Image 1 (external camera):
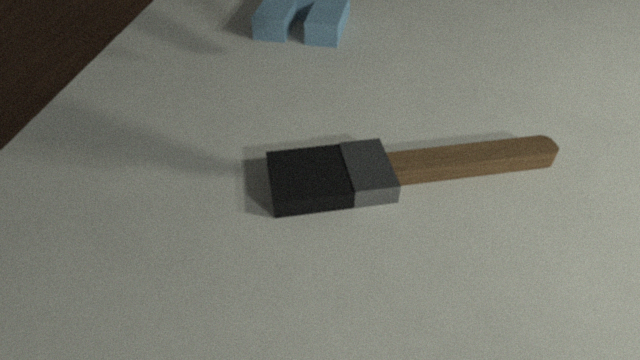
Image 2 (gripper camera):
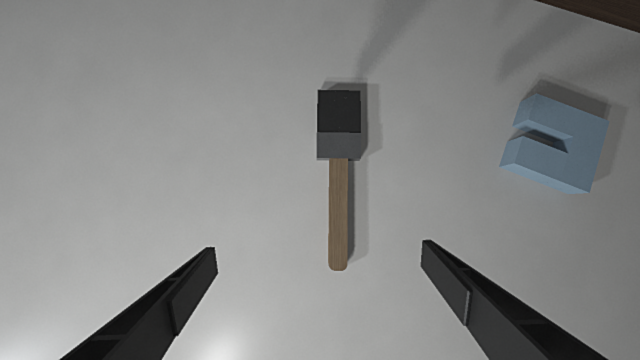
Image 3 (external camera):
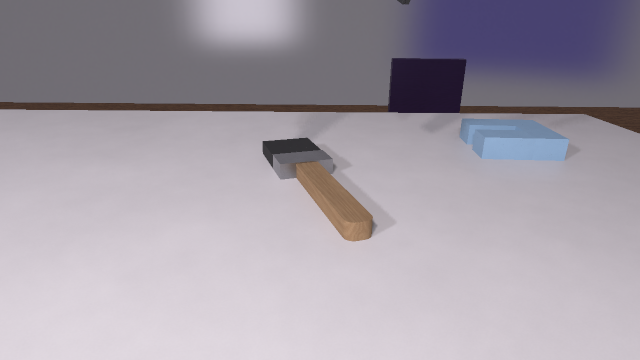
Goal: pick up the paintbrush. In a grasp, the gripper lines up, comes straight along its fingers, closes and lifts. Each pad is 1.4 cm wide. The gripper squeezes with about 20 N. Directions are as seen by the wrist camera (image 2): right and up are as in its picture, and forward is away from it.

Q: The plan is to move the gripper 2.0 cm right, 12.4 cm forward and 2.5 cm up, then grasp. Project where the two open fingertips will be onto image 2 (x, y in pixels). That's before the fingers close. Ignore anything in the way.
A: (289, 193) and (390, 190)

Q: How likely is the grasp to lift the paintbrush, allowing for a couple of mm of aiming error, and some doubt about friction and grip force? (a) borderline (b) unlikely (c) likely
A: c

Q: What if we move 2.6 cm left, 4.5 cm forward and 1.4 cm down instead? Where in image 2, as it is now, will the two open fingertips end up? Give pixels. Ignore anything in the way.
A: (205, 259) and (354, 254)

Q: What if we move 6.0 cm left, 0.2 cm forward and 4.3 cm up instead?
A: (96, 171) and (297, 165)

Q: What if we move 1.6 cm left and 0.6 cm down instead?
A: (183, 272) and (387, 265)

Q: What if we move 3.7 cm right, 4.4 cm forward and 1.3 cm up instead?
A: (301, 219) and (450, 214)
